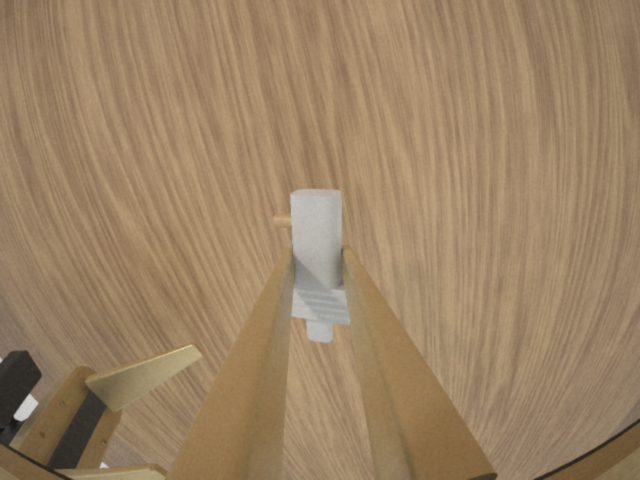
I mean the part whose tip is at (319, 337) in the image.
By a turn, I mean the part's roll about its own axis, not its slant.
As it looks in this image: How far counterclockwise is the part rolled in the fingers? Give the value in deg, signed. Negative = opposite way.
-19

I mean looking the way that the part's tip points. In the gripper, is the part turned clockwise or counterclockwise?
Clockwise
